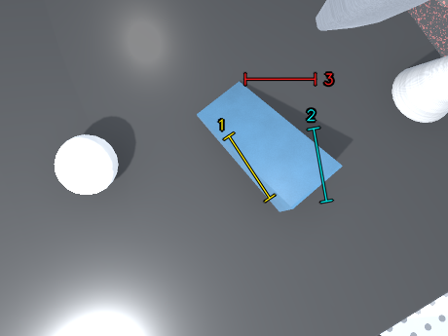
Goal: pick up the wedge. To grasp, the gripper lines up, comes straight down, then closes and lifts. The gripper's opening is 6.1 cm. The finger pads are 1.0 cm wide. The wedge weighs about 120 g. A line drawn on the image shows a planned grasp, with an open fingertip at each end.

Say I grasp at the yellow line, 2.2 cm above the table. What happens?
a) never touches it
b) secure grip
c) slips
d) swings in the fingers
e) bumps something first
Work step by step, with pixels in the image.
Open fingertips: (228, 136) and (269, 198)
Way in: a finger hits the wedge at (279, 195).
Answer: e
